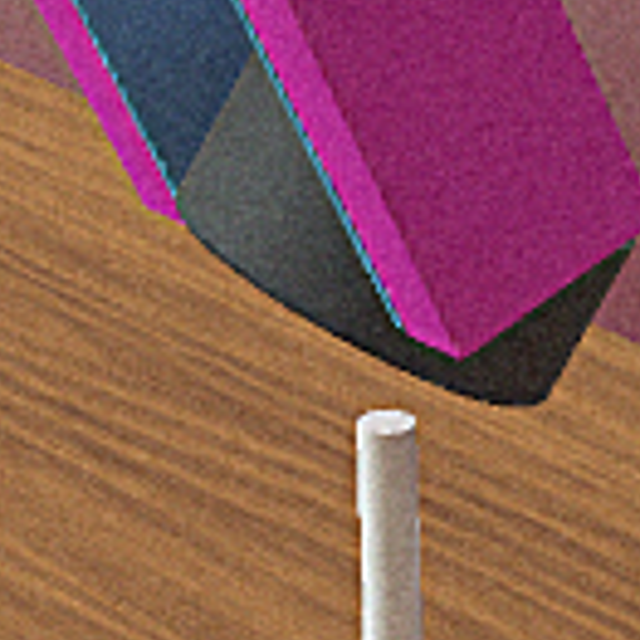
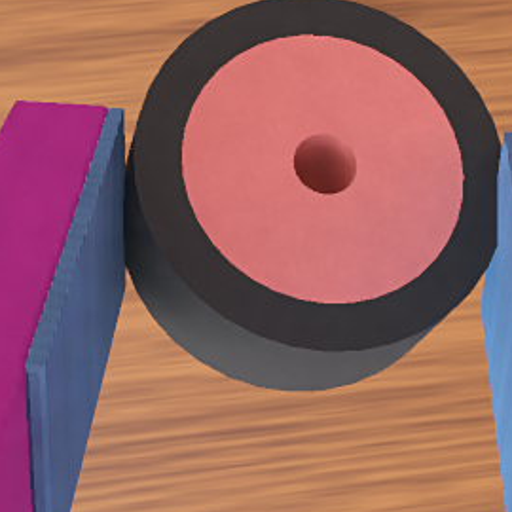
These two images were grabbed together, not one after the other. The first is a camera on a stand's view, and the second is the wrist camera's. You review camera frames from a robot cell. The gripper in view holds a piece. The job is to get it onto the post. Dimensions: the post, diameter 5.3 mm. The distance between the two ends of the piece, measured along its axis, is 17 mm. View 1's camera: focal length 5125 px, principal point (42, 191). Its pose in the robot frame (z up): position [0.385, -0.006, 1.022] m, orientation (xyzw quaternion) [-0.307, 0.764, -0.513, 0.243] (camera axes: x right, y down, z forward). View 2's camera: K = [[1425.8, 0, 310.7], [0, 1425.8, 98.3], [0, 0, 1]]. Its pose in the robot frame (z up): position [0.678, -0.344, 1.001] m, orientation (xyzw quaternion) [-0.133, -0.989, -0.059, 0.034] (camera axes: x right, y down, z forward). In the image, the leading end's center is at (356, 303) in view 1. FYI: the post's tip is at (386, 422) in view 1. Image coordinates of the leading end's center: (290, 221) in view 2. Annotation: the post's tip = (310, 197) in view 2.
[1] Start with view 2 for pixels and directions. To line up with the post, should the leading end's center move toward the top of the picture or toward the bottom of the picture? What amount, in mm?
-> Up, 0.7 mm

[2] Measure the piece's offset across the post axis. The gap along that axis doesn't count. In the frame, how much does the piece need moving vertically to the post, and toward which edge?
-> 0.7 mm, toward the top edge

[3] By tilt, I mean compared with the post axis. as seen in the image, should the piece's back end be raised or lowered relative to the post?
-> it should be lowered.

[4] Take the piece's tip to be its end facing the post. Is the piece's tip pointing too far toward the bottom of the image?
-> Yes

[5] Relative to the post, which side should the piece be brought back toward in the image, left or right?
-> Right

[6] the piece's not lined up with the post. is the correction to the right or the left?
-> to the right

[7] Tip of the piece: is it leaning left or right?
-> Left.

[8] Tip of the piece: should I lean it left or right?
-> Right.

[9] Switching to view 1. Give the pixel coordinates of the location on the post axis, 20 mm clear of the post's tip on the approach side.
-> (378, 213)

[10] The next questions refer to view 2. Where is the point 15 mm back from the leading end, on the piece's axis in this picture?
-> (321, 170)

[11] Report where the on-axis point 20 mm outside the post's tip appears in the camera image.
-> (327, 231)

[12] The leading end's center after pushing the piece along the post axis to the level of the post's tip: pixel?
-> (284, 203)

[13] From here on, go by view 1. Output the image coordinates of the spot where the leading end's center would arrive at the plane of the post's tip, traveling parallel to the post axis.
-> (360, 412)
